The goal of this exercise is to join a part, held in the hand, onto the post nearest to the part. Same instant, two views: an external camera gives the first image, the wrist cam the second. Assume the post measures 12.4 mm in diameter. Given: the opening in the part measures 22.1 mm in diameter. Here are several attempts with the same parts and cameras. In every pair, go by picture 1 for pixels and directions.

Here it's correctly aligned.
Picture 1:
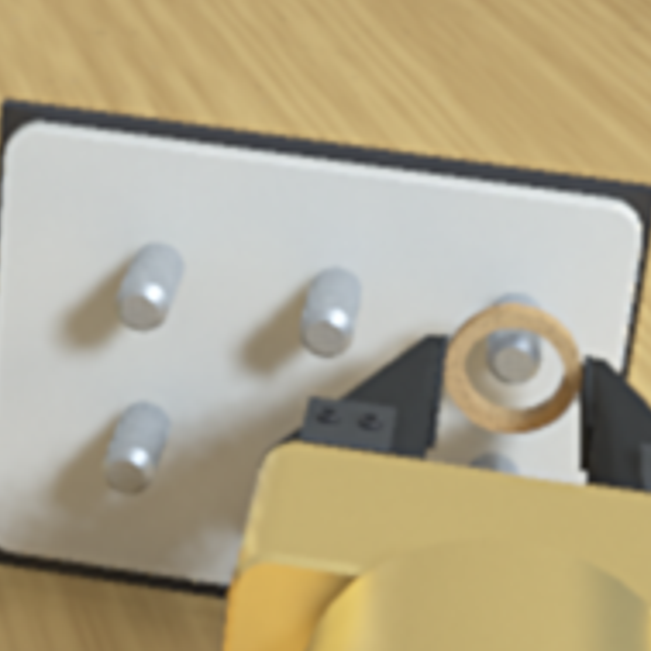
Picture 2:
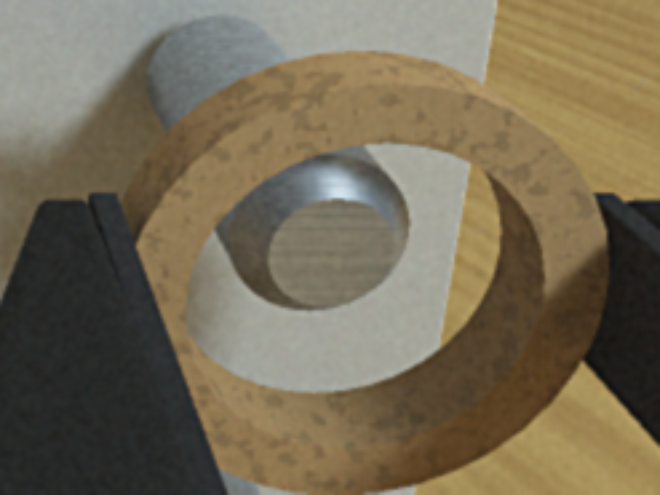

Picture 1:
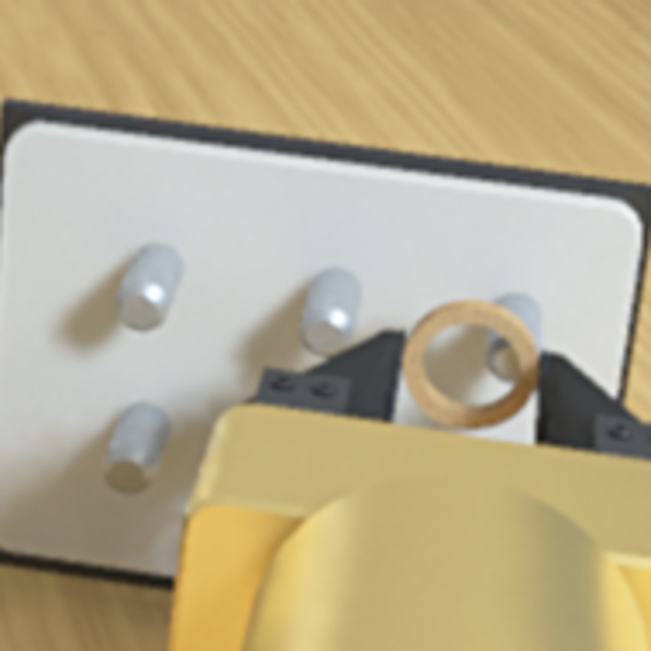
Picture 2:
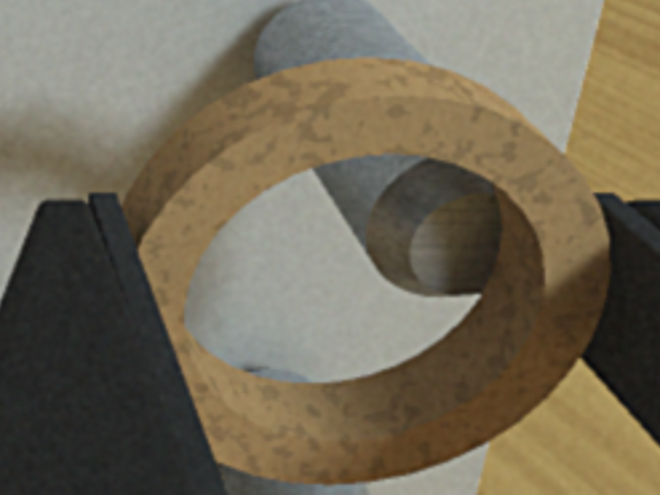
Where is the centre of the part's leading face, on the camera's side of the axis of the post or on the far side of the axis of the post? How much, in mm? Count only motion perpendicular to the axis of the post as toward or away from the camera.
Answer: 0 mm
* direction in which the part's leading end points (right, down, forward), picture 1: [0.13, -0.31, 0.94]
